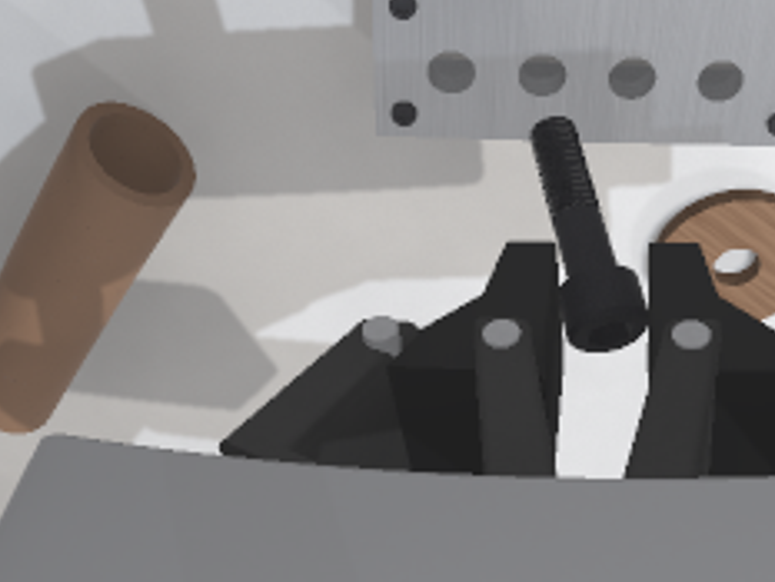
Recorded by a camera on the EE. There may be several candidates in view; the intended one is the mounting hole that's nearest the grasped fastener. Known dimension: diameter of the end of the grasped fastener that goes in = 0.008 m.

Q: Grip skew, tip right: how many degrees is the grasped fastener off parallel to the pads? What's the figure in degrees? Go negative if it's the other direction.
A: -15
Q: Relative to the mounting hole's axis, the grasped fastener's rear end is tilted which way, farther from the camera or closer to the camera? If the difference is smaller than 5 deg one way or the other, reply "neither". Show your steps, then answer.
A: If it were straight, the grasped fastener would be seen about 33° from end-on
It's seen about 50° from end-on
Its rear end leans 50 - 33 = 17° farther from the camera, so its tip points closer to the camera
Answer: farther
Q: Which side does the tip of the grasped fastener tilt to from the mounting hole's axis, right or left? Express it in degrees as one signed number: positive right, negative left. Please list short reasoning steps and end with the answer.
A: Tip at (552, 131)
30 mm back along its center line: (595, 281)
If it were straight, that would be at (561, 246)
The difference has a component of 31.4 px right
At about 6.96 px/mm, that's 31.4 / 6.96 = 4.5 mm
Its rear end leans asin(4.5 / 30) = 9° that way, so its tip points left
Answer: -9
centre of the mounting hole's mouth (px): (542, 75)
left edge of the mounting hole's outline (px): (518, 77)
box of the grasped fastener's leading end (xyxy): [529, 115, 574, 146]
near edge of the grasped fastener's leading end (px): (552, 115)
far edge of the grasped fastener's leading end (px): (552, 146)
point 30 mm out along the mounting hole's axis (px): (548, 170)
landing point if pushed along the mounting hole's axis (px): (547, 72)
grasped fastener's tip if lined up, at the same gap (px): (546, 134)
